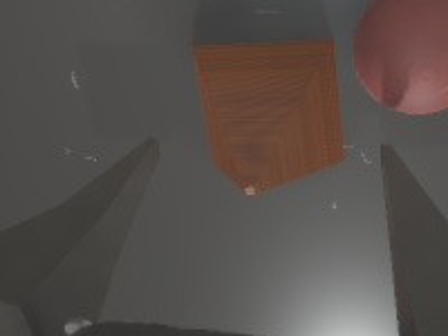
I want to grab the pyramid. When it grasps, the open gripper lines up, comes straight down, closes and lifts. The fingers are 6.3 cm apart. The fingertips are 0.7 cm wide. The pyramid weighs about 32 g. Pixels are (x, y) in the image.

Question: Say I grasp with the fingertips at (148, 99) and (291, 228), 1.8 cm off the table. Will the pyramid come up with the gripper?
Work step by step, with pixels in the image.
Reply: Way in: clear.
The fingers overlap it by 0.6 cm from their tips.
They meet a corner or a slope.
That's too steep for friction to hold.
Answer: No.
